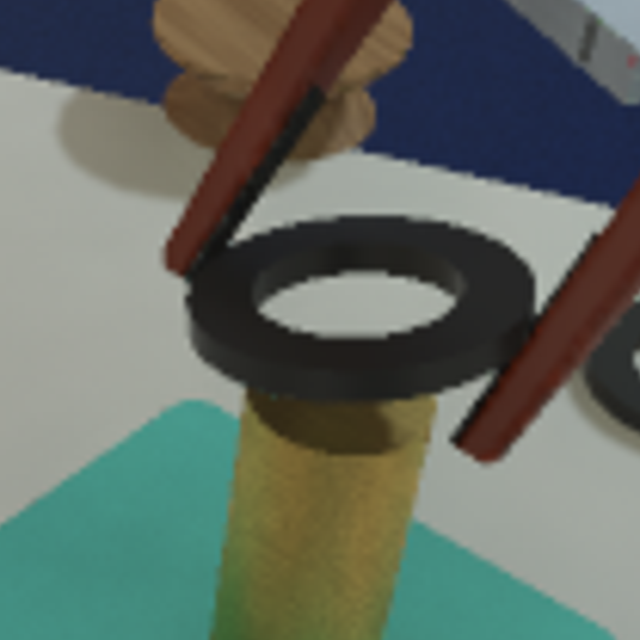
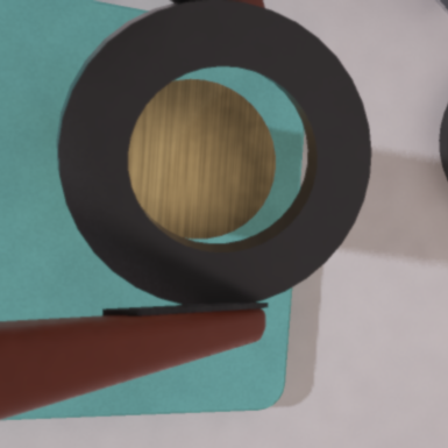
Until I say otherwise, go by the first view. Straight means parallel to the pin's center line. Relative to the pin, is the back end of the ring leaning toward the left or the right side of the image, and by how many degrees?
Toward the left side, 10 degrees
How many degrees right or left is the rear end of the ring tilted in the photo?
10° left.
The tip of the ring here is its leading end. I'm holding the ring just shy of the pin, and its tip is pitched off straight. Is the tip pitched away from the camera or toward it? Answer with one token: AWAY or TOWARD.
TOWARD
